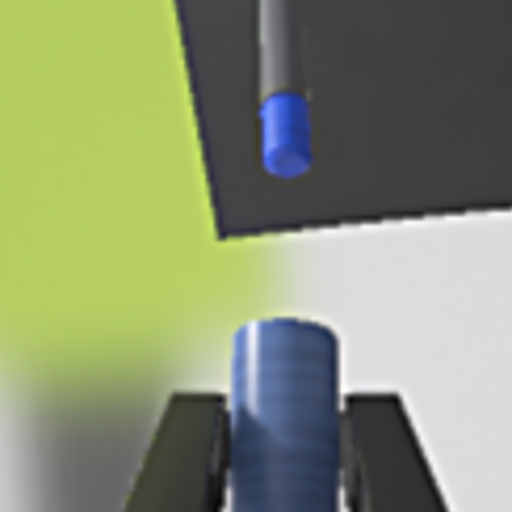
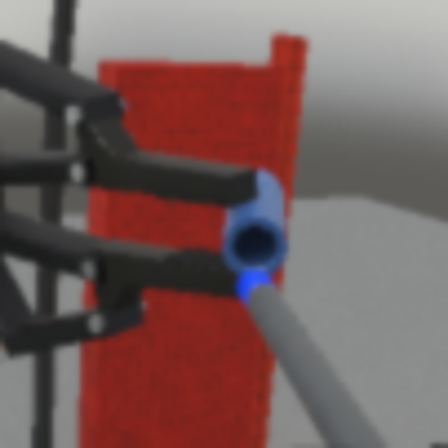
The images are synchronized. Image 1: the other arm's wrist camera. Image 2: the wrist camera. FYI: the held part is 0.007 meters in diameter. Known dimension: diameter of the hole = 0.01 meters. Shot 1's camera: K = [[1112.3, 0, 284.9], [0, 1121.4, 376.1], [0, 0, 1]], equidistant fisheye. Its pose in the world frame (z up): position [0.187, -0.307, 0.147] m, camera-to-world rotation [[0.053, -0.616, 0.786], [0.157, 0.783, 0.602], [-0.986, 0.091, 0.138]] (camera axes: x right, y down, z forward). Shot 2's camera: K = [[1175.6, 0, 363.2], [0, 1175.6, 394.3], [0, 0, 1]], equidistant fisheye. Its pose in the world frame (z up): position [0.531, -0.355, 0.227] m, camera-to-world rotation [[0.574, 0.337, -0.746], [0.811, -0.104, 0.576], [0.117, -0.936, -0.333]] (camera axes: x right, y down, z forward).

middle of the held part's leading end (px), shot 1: (288, 165)
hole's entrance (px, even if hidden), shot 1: (285, 340)
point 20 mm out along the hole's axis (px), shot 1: (285, 212)
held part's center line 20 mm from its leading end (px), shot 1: (284, 72)
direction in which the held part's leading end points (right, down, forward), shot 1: [0.03, 0.86, -0.51]
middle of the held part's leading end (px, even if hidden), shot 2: (253, 285)
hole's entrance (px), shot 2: (255, 248)
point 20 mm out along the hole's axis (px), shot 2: (254, 272)
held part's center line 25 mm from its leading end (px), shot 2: (274, 318)
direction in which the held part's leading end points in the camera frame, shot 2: [-0.24, -0.33, 0.91]
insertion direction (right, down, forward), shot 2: [-0.08, -0.38, 0.92]
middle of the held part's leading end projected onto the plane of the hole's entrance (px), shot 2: (254, 249)
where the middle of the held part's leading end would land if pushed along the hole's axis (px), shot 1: (288, 339)
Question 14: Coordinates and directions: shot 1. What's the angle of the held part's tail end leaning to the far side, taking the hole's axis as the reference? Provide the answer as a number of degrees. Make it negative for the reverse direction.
9
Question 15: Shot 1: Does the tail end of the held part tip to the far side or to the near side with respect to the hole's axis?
far side
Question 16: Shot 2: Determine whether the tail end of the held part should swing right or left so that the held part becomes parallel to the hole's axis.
left
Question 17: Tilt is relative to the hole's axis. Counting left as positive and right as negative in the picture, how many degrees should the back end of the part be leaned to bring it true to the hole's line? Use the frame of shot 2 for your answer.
9°
